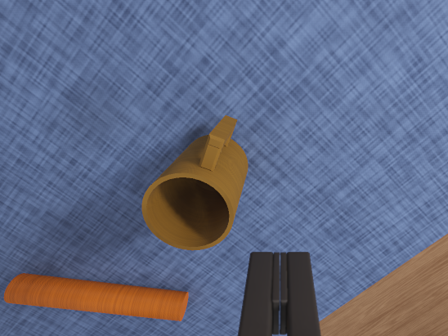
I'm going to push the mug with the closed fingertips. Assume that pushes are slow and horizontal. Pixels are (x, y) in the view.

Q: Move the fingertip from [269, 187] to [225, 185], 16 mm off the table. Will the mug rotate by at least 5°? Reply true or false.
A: true
